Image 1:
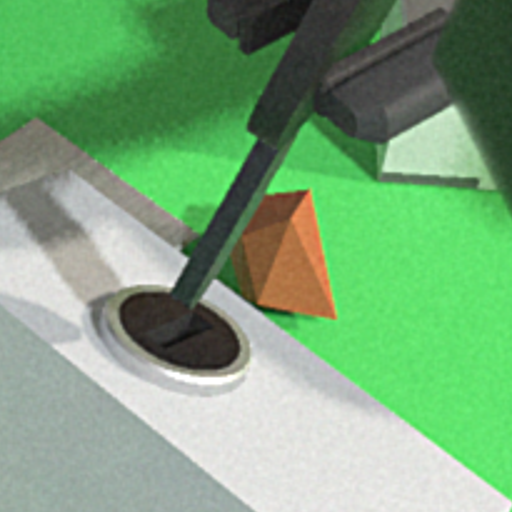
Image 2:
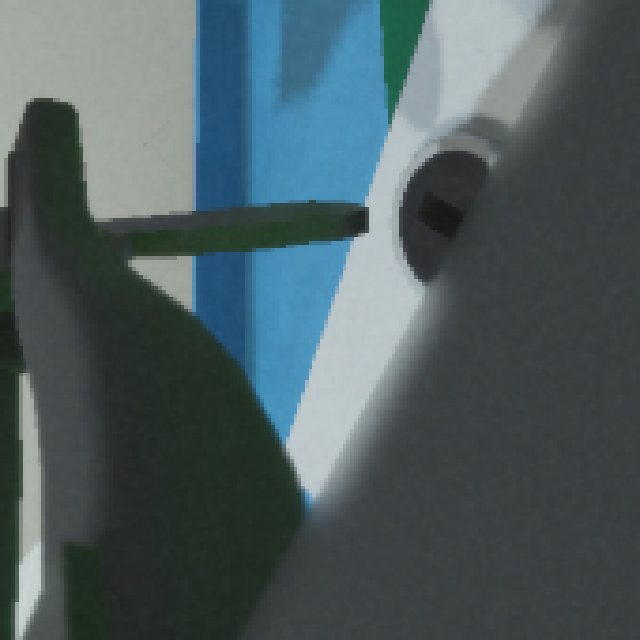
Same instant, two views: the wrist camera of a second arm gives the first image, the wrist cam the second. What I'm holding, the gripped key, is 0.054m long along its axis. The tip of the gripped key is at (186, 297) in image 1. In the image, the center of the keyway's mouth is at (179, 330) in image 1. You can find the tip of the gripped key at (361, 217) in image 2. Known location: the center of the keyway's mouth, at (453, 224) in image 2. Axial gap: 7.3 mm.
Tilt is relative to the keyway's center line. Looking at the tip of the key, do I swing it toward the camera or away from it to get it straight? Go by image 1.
Toward
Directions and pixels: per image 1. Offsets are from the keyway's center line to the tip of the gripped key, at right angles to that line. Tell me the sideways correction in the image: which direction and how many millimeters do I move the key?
Right, 0.7 mm
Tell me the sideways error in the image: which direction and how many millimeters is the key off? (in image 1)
Left, 0.7 mm
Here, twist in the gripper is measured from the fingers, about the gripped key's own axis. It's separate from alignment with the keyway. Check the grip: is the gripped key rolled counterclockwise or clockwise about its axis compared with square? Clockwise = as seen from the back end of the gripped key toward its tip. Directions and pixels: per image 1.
Counterclockwise
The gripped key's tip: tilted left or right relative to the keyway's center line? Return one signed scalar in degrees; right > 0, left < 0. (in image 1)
-5.3
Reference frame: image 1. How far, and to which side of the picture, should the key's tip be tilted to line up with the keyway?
5.3° to the right
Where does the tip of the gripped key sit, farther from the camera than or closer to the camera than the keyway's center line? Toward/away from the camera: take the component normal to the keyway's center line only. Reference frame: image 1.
Closer
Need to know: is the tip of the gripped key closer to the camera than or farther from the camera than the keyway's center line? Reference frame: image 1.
Closer
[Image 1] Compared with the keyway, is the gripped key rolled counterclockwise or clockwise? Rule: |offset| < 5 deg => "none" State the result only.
Counterclockwise
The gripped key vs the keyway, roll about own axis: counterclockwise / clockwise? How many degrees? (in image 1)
Counterclockwise, 15.4 deg
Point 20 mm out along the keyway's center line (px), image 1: (240, 187)
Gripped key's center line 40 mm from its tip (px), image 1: (344, 22)
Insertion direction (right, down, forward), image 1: [-0.26, 0.77, 0.58]
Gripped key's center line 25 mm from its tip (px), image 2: (133, 240)
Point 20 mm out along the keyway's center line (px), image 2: (292, 222)
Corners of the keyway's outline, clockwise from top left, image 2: (426, 189), (492, 230), (481, 260), (416, 218)
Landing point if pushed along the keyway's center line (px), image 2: (416, 218)
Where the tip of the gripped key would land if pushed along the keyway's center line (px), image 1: (164, 349)
